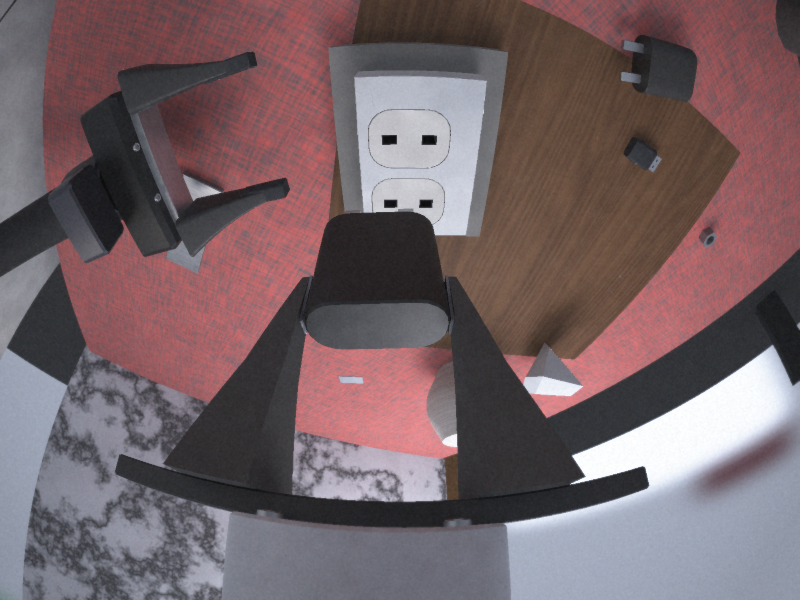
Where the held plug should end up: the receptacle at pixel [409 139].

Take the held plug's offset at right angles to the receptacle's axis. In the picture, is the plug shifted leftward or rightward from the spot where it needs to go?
It's shifted leftward.
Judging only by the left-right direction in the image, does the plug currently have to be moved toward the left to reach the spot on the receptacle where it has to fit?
No
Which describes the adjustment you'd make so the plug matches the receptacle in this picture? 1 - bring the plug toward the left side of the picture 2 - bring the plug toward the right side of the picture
2
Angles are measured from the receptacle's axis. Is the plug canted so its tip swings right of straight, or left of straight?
Left
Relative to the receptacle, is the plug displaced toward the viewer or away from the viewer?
Away from the viewer
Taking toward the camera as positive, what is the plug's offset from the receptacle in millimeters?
-11 mm
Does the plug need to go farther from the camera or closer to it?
Closer to the camera, by 11 mm.
